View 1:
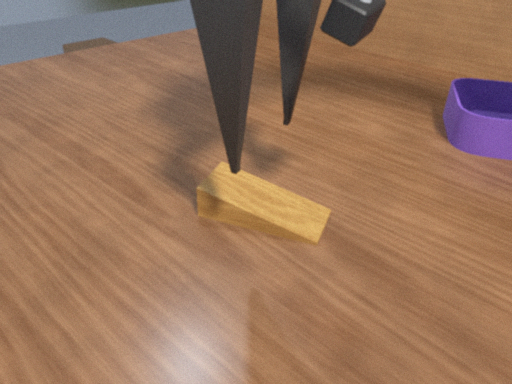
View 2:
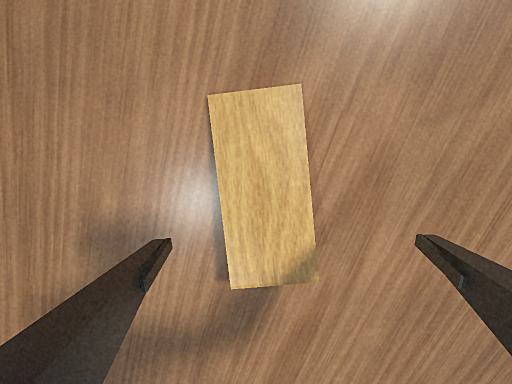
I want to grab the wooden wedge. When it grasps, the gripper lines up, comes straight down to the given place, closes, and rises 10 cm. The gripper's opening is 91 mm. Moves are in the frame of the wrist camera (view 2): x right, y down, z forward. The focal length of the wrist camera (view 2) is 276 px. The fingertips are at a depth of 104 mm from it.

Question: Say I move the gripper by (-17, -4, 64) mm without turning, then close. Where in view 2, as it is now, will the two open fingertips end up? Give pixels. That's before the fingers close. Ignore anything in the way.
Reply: (176, 216) and (326, 214)

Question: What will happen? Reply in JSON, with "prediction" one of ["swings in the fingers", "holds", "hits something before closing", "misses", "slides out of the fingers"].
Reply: {"prediction": "holds"}
